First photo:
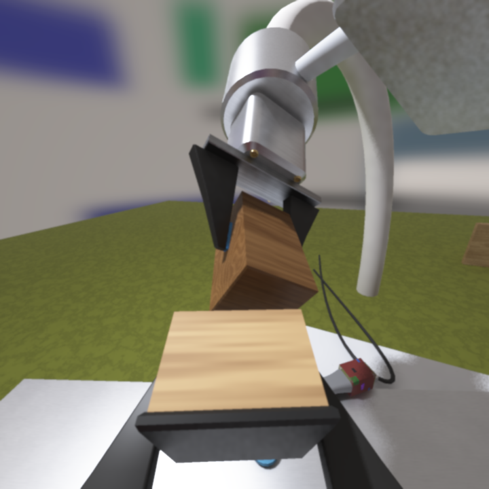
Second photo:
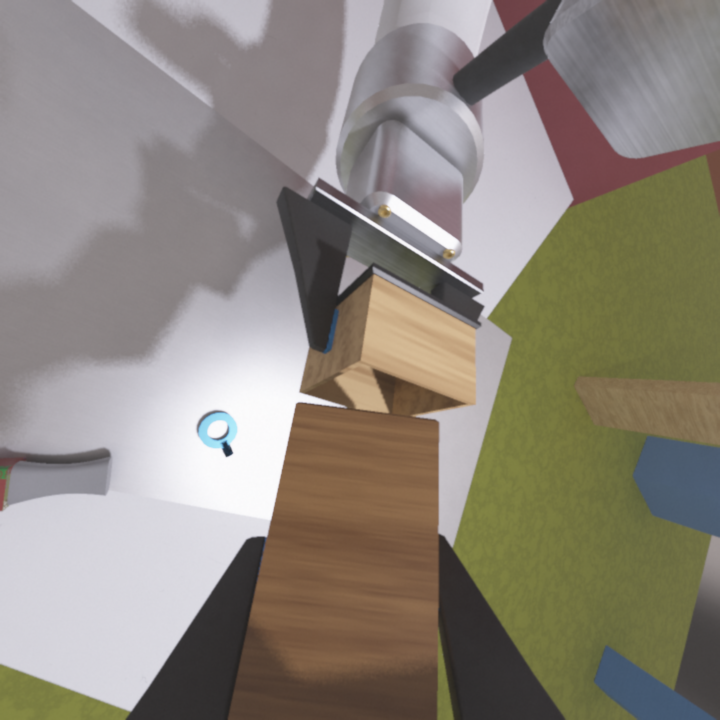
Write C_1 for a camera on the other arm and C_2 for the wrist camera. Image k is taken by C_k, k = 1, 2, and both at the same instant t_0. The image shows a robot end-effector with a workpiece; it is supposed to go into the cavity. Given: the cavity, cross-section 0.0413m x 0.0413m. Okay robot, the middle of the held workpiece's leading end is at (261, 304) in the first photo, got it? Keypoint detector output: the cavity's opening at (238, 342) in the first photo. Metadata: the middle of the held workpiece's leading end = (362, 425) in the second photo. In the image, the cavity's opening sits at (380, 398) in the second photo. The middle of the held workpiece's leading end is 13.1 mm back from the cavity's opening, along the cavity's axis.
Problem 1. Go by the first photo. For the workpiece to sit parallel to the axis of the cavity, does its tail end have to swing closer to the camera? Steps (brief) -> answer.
Tip at (261, 304)
50 mm back along its center line: (253, 236)
If it were straight, that would be at (254, 238)
The difference has a component of 2.3 px closer to the camera
At about 1.29 px/mm, that's 2.3 / 1.29 = 1.8 mm
Its tail end leans asin(1.8 / 50) = 2° that way, so its tip points farther from the camera
Answer: No
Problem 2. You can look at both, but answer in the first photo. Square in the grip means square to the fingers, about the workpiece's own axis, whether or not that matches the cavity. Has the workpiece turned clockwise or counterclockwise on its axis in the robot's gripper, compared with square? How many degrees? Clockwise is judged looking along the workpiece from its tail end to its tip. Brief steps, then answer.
Across its tip, its midline runs from (227, 293) to (292, 313)
Square in the fingers, that would run from (227, 293) to (291, 314)
So it's rolled about 2° clockwise
Answer: 2 degrees clockwise
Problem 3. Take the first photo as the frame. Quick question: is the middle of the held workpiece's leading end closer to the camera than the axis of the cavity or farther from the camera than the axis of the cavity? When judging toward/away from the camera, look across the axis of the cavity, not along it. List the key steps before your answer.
The first photo: tip at (261, 304), cavity at (238, 342)
The second photo: tip at (362, 425), cavity at (380, 398)
Let g be the gap along the axis, d the offset away from the first photo's camera, and s the offset to the right in the first photo
s ≈ 11.0 mm
In the first photo it looks 15.2 mm out along the axis: 0.89 g - 0.46 d + 0.03 s = 15.2
In the second photo it looks 8.8 mm out along the axis: 0.96 g + 0.23 d - 0.18 s = 8.8
Solving: g = 13.0 mm, d = -7.2 mm
Answer: Closer
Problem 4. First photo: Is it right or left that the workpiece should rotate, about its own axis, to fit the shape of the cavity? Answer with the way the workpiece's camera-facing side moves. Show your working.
Across its tip, its midline runs from (227, 293) to (292, 313)
Matched to the cavity, that would run from (223, 305) to (299, 303)
So it's rolled about 28° right
Answer: Left
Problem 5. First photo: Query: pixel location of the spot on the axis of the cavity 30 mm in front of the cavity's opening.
(238, 287)
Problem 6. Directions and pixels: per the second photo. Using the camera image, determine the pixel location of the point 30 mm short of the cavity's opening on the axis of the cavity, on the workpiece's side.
(369, 490)
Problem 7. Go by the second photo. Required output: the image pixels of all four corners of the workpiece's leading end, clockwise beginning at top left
(299, 401), (435, 419), (407, 443), (310, 430)
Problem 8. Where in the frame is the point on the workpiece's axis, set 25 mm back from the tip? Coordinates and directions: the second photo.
(351, 519)
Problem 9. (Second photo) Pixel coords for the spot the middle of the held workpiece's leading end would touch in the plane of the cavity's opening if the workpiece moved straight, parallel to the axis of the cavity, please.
(368, 384)
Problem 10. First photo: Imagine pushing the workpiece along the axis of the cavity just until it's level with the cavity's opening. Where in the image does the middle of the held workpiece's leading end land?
(265, 331)
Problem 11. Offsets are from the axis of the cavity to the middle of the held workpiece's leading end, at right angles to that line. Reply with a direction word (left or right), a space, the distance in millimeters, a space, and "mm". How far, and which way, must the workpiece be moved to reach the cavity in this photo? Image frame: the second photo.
right 4.7 mm
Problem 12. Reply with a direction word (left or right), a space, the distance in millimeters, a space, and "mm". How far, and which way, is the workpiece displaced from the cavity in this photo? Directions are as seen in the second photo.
left 4.7 mm
